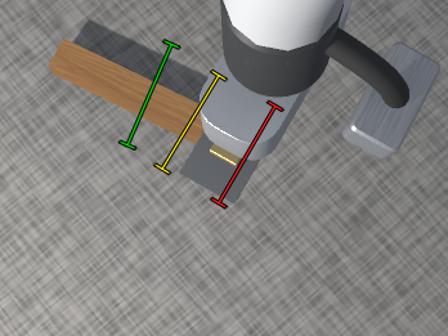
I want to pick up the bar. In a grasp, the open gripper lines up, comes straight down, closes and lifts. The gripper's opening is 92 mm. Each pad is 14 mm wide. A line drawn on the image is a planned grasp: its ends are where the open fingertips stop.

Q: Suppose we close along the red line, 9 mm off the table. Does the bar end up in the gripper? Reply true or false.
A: false
